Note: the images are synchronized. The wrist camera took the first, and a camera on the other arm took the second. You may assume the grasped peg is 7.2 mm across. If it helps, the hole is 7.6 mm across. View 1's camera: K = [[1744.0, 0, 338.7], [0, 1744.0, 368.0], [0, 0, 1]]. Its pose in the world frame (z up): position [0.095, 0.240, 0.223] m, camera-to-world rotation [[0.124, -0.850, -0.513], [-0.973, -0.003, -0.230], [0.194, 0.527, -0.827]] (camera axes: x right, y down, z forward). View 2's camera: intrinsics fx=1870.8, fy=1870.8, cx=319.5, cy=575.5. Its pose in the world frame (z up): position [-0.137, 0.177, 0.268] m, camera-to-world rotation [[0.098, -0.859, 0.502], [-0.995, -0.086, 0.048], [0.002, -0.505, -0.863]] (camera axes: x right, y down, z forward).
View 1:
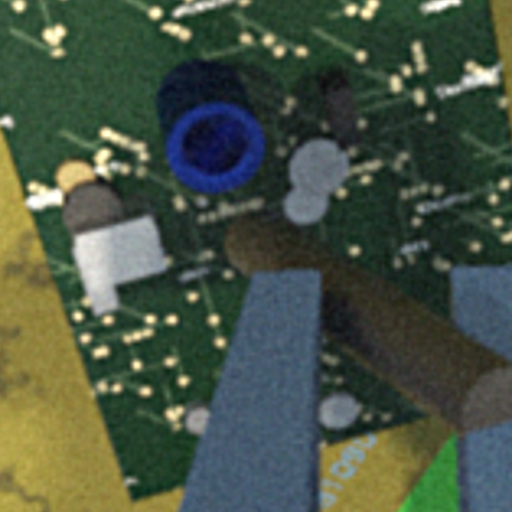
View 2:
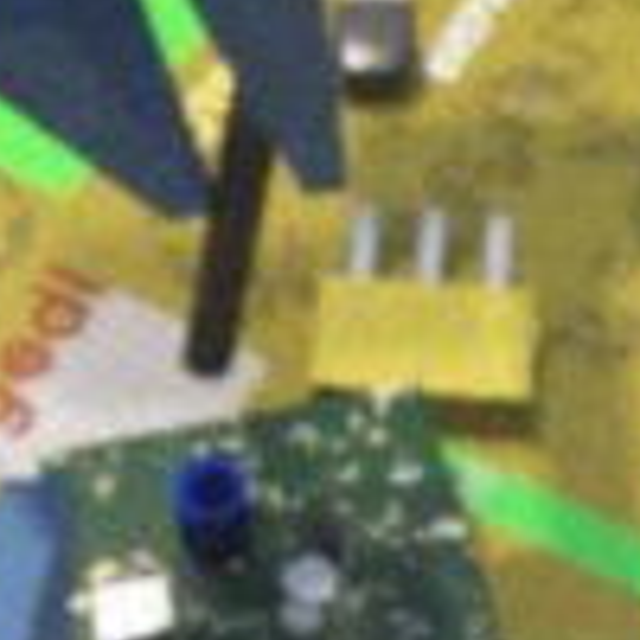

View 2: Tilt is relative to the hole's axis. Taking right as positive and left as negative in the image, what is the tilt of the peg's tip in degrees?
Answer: -12°

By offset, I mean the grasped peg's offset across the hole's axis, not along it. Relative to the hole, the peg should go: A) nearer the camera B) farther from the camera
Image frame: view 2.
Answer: A

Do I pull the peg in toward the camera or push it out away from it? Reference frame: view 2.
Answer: Pull it in toward the camera, 2.0 mm.

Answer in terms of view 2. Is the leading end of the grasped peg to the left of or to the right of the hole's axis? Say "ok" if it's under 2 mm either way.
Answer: ok

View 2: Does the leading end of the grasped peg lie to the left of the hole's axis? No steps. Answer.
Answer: No

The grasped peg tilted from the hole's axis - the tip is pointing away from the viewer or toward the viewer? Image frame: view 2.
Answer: Toward

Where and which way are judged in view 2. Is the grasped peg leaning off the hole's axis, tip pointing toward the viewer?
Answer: Yes

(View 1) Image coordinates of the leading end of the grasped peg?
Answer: [257, 240]

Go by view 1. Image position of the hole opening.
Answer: [216, 148]

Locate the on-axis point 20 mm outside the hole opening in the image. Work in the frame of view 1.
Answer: [241, 226]

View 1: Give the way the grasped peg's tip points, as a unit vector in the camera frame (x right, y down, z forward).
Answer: [-0.38, -0.30, 0.88]

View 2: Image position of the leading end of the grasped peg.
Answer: [206, 363]

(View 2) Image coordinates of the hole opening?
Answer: [211, 487]

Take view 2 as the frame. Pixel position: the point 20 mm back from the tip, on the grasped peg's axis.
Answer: [229, 244]

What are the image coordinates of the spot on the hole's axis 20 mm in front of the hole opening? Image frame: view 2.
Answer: [204, 407]

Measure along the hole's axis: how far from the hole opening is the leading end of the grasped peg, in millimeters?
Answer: 27.3 mm

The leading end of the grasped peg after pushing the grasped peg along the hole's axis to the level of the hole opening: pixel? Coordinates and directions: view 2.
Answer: [215, 475]

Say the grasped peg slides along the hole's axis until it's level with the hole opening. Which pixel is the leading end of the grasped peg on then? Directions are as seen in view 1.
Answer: [221, 131]
